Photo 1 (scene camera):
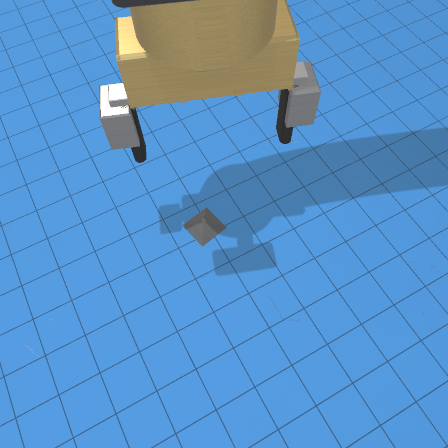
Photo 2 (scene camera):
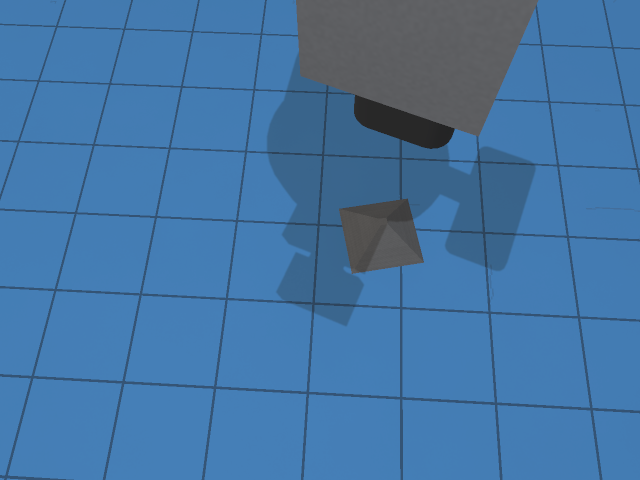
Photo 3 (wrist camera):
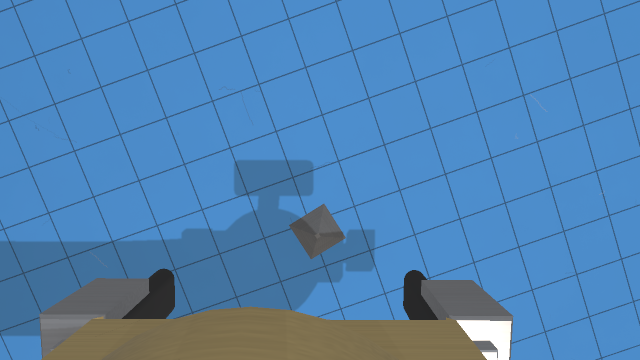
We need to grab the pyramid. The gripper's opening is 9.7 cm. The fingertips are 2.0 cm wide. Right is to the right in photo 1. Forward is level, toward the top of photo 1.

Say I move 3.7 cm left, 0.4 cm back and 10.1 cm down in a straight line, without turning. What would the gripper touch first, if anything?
Nothing
